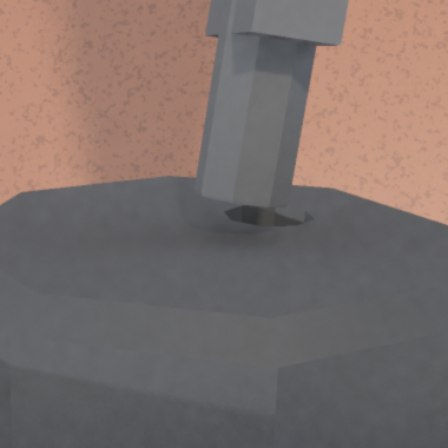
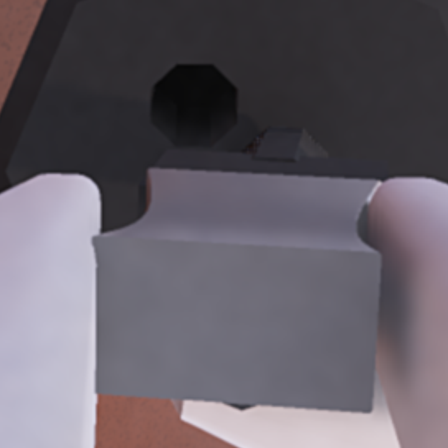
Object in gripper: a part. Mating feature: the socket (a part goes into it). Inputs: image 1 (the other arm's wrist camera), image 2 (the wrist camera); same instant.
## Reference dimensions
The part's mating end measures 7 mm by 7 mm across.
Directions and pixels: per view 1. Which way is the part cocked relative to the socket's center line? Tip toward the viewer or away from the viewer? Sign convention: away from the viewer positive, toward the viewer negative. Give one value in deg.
-8
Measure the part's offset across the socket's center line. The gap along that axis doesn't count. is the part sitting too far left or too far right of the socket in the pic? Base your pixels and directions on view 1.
too far left
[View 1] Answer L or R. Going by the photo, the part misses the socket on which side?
L
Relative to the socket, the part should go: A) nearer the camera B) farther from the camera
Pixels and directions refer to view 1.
B
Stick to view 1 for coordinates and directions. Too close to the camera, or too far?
Too close.
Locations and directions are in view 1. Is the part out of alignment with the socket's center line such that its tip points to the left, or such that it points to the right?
Left
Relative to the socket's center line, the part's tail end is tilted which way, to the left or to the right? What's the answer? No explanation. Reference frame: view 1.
Right
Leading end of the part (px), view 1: (240, 199)
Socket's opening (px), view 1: (268, 215)
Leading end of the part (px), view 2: (284, 168)
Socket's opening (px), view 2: (194, 105)
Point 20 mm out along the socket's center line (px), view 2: (193, 183)
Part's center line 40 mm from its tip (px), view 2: (243, 287)
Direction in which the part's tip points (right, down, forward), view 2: [0.14, -0.18, 0.97]
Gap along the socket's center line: 0.0033 m
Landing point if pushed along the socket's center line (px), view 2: (282, 156)
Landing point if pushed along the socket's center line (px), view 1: (238, 239)
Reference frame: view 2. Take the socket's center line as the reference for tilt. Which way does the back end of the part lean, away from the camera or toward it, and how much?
Toward the camera, 9 degrees.
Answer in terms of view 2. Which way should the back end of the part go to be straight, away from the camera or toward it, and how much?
Away from the camera, 9 degrees.
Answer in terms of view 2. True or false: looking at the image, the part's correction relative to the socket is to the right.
False
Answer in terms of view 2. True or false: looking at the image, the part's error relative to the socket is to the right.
True
